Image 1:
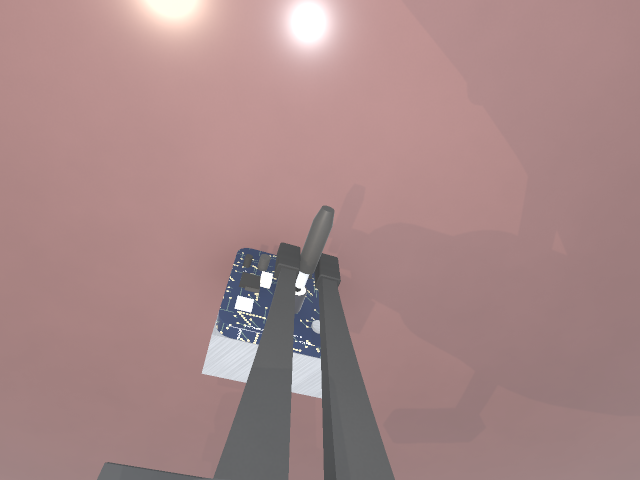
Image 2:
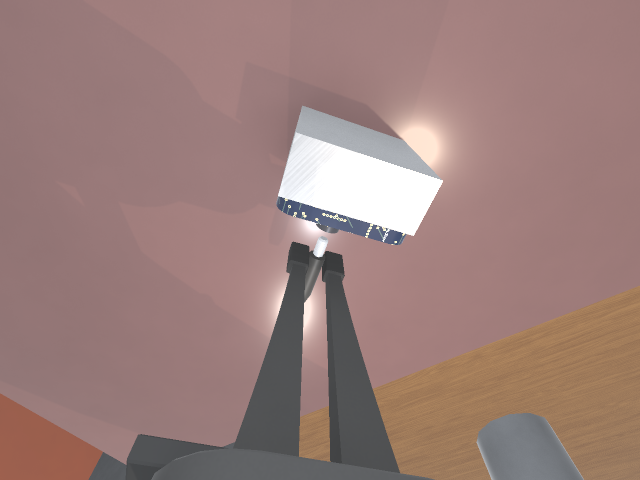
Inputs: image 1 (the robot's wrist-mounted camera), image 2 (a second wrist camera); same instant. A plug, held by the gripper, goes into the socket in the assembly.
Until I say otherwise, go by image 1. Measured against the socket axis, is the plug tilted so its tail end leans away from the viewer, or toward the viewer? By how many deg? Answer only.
0°

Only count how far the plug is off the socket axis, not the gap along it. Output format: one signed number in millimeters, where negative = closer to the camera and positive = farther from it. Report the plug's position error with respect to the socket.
-4
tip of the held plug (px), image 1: (298, 286)
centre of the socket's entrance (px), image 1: (295, 287)
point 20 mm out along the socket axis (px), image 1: (307, 256)
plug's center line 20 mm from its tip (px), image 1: (311, 253)
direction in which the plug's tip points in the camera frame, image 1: [-0.31, 0.82, 0.47]
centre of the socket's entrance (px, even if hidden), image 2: (327, 226)
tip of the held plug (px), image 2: (323, 238)
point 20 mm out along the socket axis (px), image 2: (315, 257)
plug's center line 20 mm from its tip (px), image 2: (312, 268)
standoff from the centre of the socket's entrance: 5 mm
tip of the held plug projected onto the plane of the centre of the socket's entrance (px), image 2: (326, 230)
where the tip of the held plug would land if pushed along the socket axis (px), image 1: (296, 293)

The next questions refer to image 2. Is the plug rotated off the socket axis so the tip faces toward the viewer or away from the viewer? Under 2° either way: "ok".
ok
